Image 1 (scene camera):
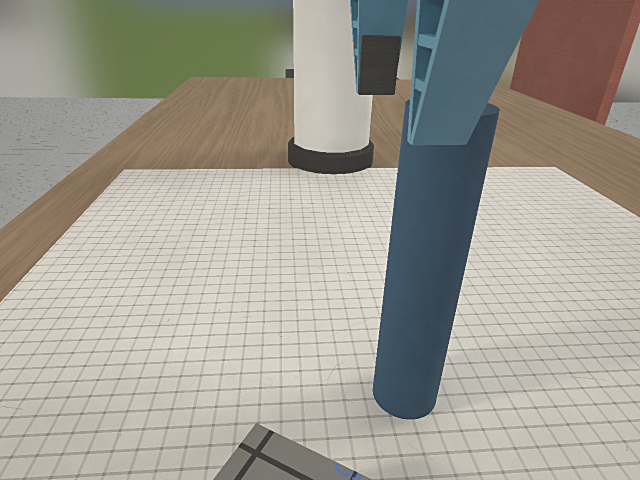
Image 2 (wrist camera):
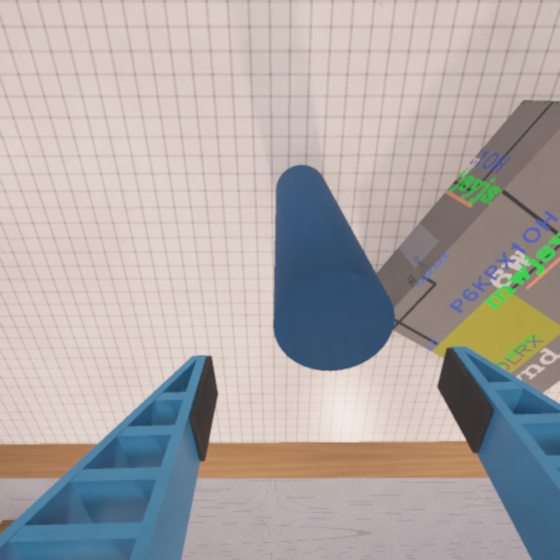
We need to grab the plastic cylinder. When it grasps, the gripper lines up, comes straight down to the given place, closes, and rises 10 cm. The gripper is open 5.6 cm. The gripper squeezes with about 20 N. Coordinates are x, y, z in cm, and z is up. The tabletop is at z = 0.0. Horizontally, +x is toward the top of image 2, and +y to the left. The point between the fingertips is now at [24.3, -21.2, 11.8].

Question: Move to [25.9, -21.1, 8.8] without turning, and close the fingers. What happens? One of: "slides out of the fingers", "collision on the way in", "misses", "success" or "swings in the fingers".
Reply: success

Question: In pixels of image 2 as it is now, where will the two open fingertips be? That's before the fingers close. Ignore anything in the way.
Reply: [223, 265] and [408, 258]

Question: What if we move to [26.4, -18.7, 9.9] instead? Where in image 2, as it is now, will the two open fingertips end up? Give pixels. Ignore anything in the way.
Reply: [126, 267] and [336, 259]

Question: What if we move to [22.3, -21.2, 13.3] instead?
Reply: [213, 484] and [448, 477]
